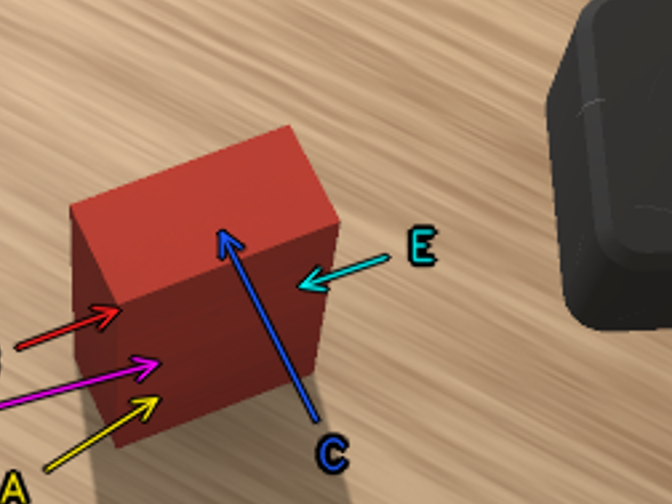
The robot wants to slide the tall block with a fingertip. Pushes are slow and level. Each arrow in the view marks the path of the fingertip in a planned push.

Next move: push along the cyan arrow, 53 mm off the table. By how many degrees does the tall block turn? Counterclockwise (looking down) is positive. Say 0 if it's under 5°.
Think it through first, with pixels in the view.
The push goes from (386, 257) to (301, 286).
In the view, it goes mostly left.
The center of mass is at (198, 294). Projected to the push's height, it's at (200, 272).
The push's line passes below the center of mass.
Pushing left, below the center of mass, turns it clockwise.
Answer: -14
